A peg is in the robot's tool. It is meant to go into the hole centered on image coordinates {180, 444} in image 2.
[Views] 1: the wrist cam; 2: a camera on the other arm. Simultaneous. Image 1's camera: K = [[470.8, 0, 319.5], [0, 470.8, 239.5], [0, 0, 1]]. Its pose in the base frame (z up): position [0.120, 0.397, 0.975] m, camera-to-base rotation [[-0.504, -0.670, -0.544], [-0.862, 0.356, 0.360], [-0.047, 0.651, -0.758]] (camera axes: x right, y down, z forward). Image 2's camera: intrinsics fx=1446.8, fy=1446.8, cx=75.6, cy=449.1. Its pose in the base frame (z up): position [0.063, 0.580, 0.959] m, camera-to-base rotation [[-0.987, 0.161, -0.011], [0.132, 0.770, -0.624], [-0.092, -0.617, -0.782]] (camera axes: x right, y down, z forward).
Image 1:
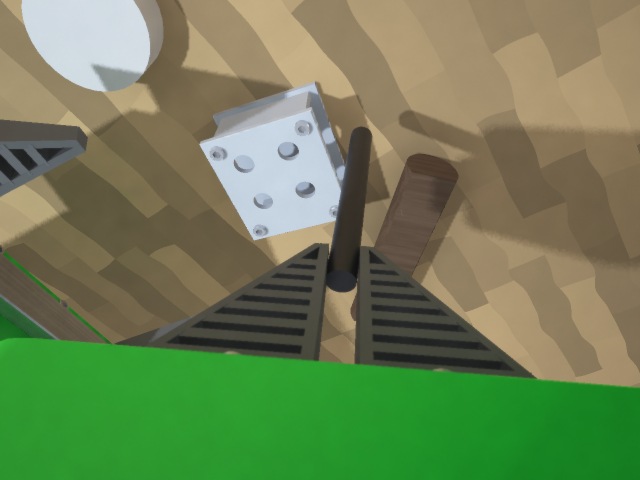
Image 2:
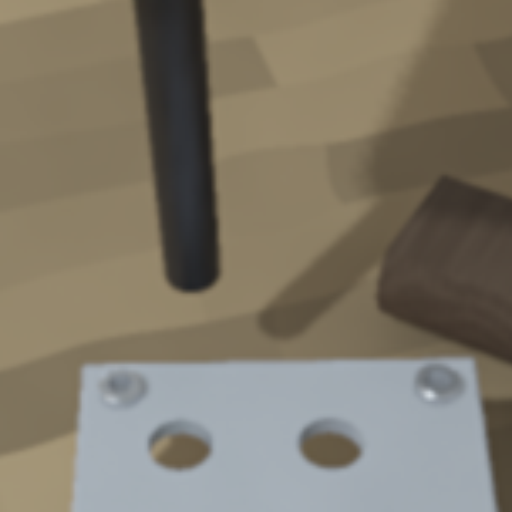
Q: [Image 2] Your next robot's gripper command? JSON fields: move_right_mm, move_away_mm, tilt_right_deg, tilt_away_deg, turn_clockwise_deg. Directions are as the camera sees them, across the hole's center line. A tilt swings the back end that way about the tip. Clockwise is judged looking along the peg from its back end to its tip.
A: {"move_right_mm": -2.8, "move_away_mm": -29.8, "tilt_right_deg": 2, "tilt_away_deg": 5, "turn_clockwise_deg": 0}
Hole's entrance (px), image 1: [288, 151]
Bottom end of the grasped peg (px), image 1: [361, 136]
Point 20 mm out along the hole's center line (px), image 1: [283, 179]
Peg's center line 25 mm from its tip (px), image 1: [356, 171]
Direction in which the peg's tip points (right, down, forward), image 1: [0.13, -0.65, 0.75]
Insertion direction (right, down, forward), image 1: [0.05, -0.65, 0.76]
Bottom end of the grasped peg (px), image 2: [192, 271]
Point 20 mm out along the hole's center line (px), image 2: [174, 342]
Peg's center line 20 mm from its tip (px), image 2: [183, 171]
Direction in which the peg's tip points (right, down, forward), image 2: [0.12, 0.55, 0.83]
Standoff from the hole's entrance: 2.2 mm
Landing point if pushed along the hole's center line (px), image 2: [193, 281]
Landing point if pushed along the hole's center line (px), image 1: [361, 133]
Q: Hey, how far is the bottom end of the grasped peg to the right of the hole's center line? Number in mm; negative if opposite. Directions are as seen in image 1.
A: 28.0
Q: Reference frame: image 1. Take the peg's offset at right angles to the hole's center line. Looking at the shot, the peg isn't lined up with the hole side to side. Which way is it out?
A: Right
